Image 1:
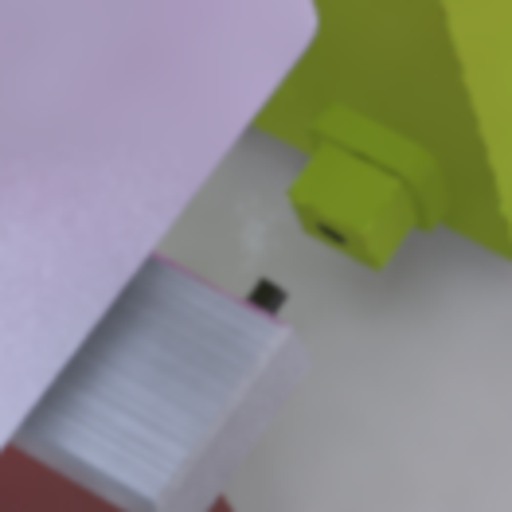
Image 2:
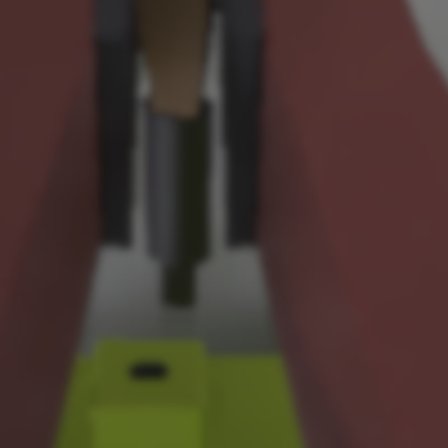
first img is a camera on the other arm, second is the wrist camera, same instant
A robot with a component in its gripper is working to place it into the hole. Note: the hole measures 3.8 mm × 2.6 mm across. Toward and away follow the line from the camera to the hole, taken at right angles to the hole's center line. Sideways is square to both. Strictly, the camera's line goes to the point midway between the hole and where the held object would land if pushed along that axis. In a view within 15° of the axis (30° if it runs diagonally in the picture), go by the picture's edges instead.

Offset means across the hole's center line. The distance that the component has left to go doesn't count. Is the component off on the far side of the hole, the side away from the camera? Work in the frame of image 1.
Yes
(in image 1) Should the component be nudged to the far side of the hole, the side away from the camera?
No
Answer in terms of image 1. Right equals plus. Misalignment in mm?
-1.5 mm
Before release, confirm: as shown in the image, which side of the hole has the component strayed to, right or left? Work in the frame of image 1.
Left
